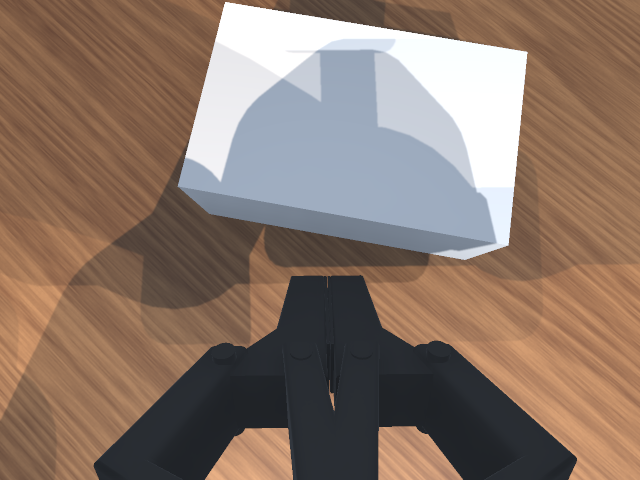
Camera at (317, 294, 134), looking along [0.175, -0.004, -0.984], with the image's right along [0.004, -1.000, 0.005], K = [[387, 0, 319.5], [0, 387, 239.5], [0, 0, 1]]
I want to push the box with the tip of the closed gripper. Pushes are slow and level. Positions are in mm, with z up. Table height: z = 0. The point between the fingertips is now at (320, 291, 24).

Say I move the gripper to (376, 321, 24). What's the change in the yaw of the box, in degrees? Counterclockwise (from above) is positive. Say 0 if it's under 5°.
-32

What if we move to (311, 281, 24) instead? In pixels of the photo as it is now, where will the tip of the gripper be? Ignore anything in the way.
(362, 329)

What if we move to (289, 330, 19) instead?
(190, 406)

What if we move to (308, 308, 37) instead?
(259, 344)
